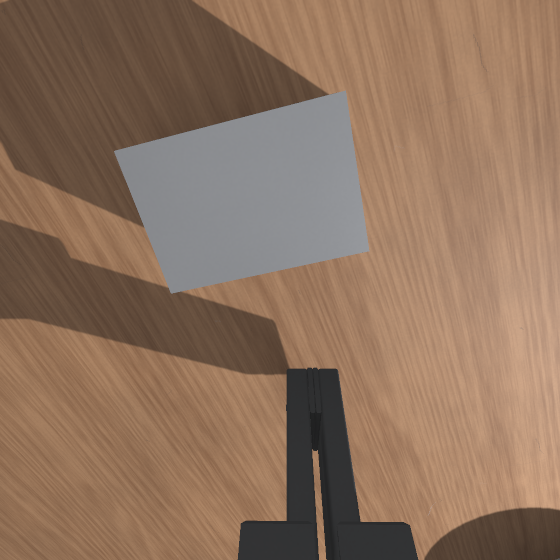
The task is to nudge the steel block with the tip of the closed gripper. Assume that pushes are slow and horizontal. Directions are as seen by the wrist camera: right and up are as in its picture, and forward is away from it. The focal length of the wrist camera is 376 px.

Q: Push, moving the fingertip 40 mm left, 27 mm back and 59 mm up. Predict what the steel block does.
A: It slides, and turns clockwise by about 45° (seen from above).

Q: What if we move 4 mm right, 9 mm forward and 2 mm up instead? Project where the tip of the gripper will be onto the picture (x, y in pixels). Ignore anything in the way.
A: [318, 374]

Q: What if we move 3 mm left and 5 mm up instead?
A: [302, 374]

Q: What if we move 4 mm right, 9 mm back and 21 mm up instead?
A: [326, 332]
